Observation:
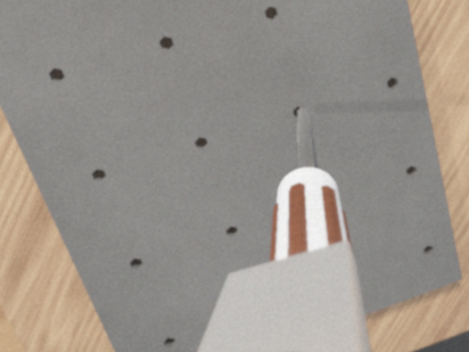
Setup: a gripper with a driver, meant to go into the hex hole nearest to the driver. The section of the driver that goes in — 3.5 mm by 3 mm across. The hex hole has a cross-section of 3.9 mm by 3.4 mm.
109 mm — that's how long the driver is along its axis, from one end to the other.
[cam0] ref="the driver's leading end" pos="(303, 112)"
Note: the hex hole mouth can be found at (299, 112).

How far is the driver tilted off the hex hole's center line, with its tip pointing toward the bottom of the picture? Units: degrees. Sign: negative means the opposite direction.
-2

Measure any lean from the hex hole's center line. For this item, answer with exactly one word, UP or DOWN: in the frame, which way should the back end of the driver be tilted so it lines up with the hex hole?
UP

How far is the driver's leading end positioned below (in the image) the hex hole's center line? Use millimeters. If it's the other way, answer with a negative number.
-1.0

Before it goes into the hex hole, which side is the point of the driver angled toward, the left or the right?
It's angled toward the right.

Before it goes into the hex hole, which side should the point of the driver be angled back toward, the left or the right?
It should be angled back toward the left.
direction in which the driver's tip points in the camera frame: [-0.03, -0.31, 0.95]
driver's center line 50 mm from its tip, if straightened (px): (349, 179)
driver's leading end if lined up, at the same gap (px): (301, 115)
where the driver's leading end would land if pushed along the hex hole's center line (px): (301, 109)
